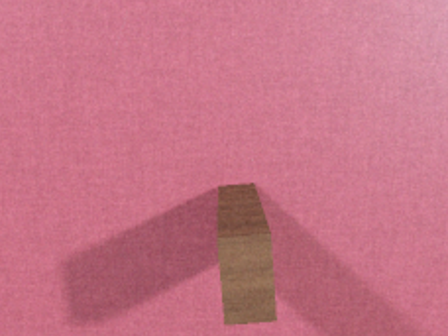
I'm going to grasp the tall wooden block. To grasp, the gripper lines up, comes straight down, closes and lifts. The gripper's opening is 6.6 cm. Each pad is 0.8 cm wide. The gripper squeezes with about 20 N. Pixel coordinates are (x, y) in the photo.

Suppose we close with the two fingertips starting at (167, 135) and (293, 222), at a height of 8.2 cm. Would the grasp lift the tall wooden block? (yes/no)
no
